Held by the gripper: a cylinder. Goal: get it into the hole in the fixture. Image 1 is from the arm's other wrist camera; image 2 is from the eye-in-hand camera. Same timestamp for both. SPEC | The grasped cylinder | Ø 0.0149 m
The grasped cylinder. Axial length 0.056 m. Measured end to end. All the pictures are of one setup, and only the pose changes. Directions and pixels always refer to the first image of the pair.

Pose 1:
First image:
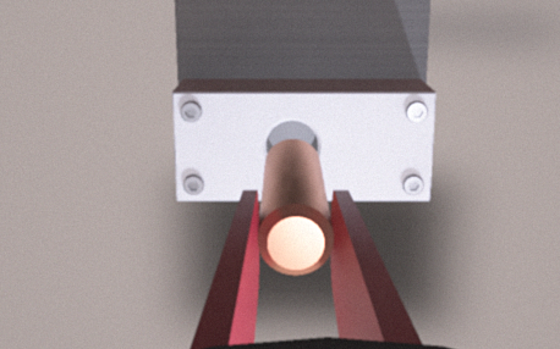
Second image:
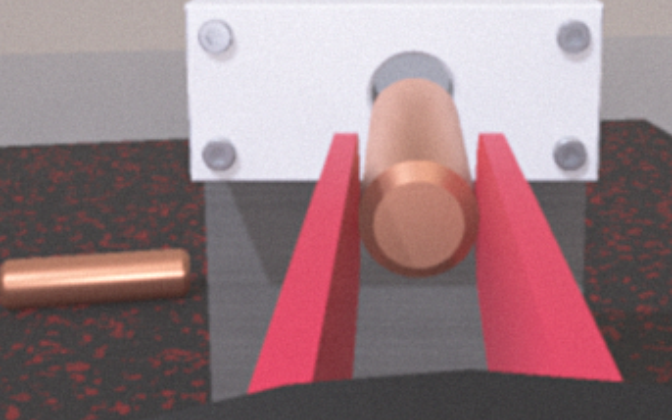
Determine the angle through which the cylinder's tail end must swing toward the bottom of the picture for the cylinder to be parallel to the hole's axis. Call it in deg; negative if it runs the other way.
0

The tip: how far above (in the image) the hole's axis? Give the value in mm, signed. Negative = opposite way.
0.0

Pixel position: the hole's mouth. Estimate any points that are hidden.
[292, 146]

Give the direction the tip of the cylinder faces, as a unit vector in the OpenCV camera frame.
[0.00, -0.27, 0.96]

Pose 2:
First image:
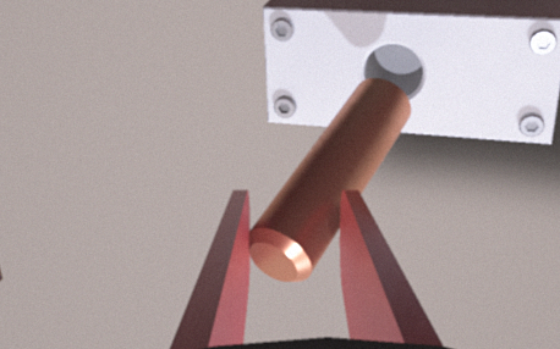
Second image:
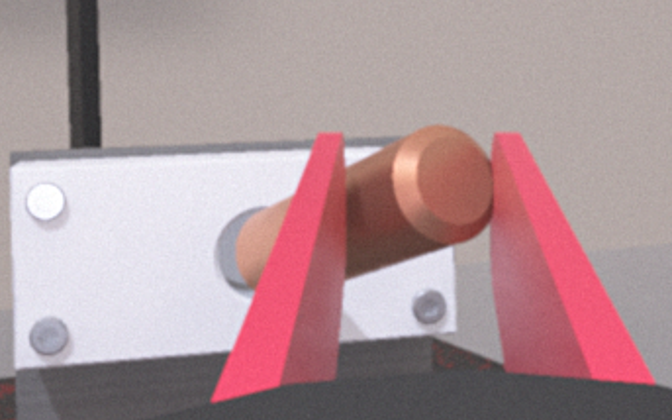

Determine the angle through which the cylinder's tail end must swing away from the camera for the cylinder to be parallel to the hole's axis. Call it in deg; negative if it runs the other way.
-19

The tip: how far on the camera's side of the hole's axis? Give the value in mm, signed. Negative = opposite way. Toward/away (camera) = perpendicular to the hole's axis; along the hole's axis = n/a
-1.7

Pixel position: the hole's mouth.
[392, 73]

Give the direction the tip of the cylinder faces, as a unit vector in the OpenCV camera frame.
[0.48, -0.63, 0.61]

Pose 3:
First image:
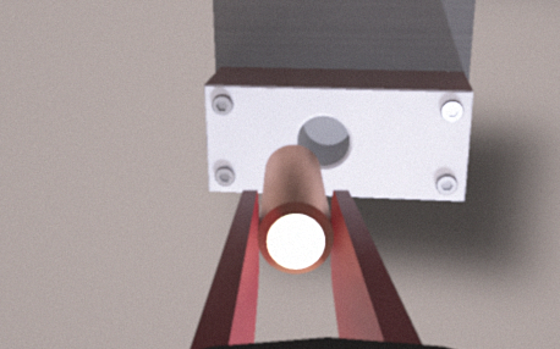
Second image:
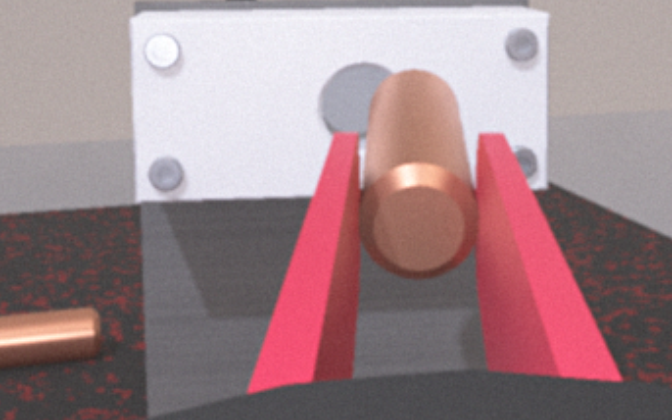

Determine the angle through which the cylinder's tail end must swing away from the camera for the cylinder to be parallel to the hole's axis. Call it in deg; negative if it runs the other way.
8

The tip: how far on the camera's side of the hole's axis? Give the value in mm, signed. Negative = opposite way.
-3.8

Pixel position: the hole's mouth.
[323, 142]

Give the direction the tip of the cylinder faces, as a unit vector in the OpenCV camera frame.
[0.00, -0.23, 0.97]

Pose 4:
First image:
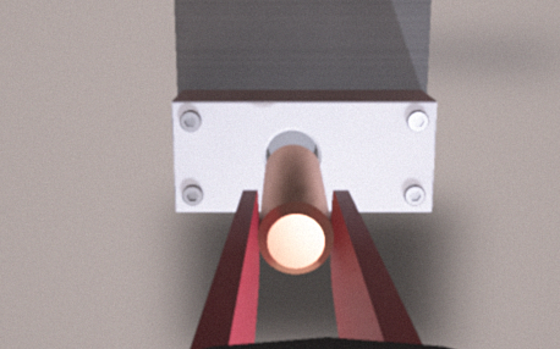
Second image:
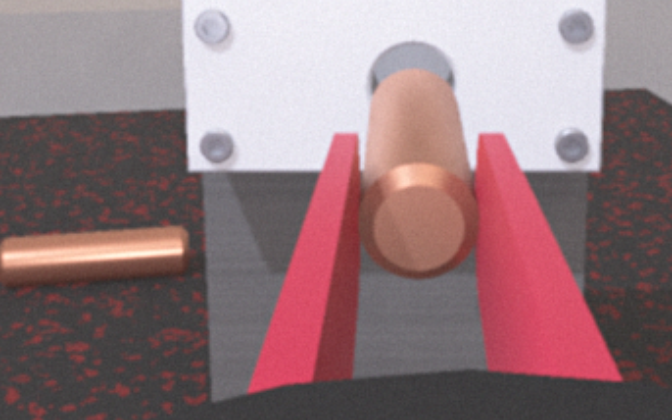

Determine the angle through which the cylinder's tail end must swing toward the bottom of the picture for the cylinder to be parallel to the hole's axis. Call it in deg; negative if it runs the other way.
0

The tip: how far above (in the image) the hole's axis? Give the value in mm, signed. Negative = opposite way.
0.0

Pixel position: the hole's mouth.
[292, 156]

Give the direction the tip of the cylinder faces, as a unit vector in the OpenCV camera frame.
[0.00, -0.23, 0.97]

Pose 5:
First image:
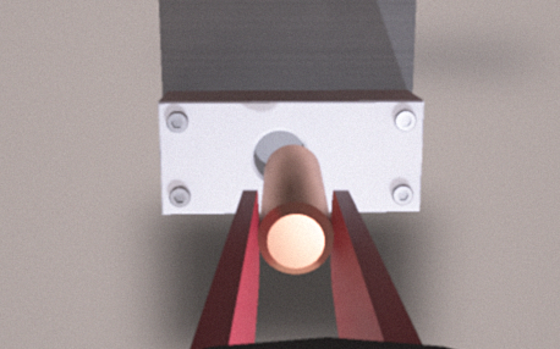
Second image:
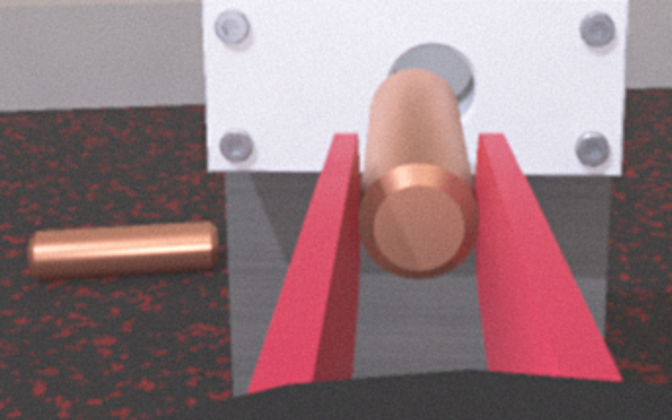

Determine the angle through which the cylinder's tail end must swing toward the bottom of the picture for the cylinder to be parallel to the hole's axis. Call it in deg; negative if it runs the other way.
0

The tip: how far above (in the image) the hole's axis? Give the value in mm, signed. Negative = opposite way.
-0.2

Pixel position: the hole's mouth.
[280, 157]

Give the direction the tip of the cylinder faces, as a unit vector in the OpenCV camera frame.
[0.00, -0.23, 0.97]
